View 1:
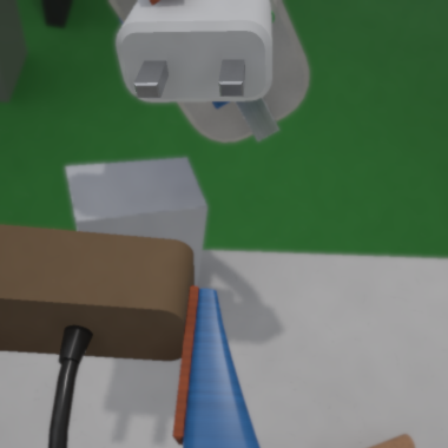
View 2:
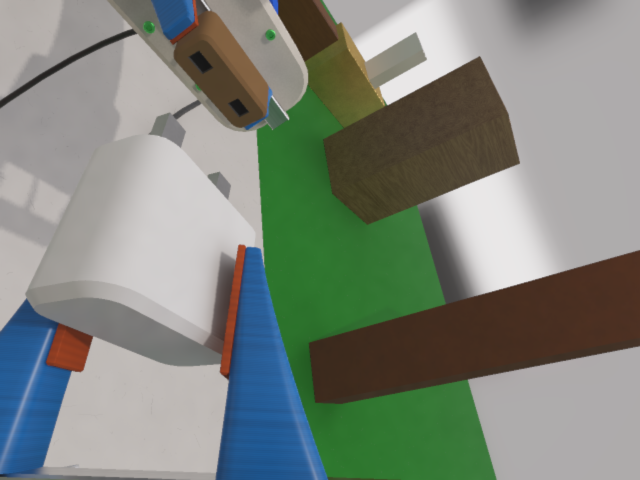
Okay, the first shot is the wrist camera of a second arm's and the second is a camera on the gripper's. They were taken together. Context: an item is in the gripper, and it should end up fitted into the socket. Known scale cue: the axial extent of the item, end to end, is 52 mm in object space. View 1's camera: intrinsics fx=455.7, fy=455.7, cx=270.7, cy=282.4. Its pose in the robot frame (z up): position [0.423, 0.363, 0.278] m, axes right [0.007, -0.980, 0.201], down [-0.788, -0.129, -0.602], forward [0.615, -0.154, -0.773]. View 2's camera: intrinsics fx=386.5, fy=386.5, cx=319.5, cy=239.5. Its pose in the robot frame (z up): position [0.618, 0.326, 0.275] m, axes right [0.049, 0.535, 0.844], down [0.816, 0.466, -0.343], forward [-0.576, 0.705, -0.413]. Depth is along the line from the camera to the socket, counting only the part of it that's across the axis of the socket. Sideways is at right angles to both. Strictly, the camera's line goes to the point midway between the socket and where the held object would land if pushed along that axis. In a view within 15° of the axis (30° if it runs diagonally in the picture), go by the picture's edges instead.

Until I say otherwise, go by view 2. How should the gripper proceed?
Swing the item's back end 2 degrees to the right and 3 degrees nearer to the camera, pivoting on its tip. Twist it 8 degrees anticlockwise, as seen from its back end. Shift the item 3 mm to the right and 15 mm further from the camera. Then slide it straight in.
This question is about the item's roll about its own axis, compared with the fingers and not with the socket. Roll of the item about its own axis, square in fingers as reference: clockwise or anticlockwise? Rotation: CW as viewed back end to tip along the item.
anticlockwise
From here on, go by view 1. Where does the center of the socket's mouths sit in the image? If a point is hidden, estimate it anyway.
(102, 258)
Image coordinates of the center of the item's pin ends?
(189, 90)
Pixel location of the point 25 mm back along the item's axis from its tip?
(198, 53)
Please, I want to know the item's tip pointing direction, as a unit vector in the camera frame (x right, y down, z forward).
[0.01, 0.73, -0.68]
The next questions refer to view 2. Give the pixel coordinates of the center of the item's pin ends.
(198, 153)
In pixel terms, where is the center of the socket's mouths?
(220, 86)
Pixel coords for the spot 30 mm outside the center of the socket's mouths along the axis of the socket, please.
(210, 139)
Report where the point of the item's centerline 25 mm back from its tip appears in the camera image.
(177, 228)
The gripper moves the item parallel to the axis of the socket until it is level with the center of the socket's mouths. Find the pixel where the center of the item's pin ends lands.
(220, 48)
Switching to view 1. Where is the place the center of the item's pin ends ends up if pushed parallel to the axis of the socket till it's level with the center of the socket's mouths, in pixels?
(157, 230)
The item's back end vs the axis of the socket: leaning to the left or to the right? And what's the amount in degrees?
1 degree right
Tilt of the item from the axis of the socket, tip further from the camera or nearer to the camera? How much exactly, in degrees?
4 degrees nearer
